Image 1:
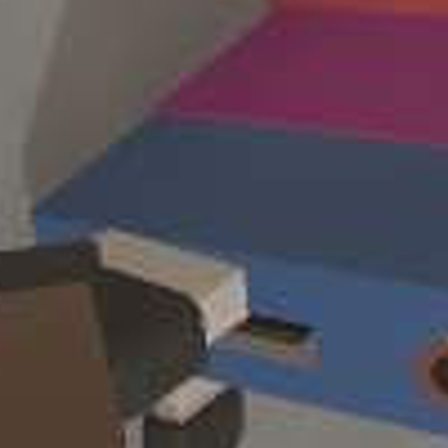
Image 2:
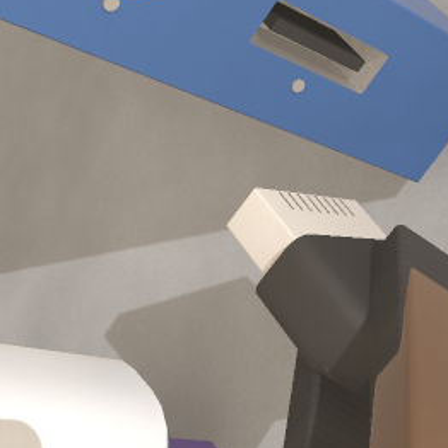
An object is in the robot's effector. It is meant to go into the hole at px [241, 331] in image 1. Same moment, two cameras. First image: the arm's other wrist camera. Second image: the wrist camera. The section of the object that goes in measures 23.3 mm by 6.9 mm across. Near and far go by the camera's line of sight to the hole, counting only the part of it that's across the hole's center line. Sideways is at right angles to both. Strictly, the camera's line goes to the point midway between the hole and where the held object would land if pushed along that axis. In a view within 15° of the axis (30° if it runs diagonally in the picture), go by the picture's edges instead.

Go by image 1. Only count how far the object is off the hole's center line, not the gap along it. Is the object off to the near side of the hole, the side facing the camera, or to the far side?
near
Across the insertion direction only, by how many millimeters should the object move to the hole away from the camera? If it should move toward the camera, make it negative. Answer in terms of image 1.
+14.8 mm
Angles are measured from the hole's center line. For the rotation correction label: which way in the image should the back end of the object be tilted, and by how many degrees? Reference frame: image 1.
Right, 11.1°
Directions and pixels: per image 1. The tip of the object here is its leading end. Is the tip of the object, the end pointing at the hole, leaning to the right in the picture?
Yes
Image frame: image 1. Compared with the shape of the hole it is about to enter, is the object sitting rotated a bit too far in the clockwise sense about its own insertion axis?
No
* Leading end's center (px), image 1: [177, 270]
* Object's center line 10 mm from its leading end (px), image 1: [123, 303]
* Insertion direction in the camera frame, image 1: [0.57, -0.43, 0.70]
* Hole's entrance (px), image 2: [322, 49]
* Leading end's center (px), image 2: [294, 211]
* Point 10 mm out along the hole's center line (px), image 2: [357, 85]
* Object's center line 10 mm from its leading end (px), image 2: [335, 261]
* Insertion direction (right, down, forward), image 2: [-0.51, -0.56, 0.65]
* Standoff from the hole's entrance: 14.3 mm
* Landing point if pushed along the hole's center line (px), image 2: [250, 153]
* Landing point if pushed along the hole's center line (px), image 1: [227, 218]
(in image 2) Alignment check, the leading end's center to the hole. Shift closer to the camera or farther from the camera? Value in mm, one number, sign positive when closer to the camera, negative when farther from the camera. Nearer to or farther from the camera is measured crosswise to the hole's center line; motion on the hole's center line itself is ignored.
6.9
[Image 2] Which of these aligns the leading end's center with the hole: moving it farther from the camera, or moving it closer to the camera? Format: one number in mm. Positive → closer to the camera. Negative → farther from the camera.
6.9
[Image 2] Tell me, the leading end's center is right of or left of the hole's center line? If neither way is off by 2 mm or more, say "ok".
Left
